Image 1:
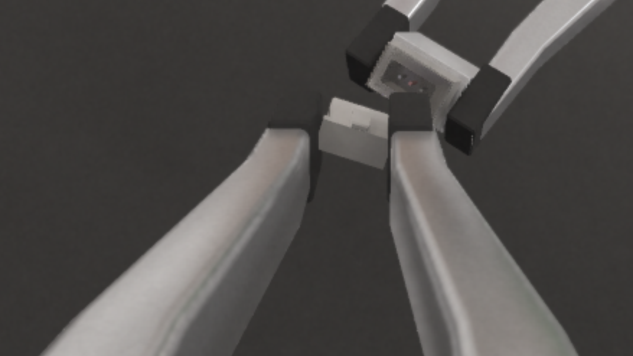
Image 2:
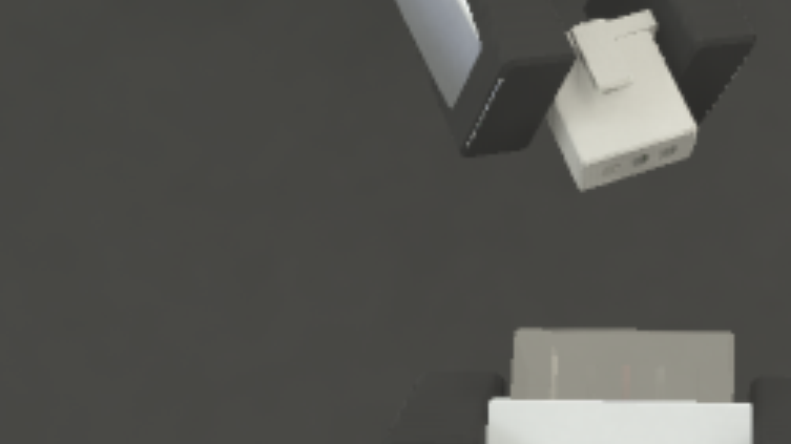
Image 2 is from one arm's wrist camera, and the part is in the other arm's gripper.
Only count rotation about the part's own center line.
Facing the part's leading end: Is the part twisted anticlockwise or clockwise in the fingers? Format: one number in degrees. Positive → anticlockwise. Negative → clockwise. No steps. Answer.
18

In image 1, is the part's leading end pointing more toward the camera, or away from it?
Away
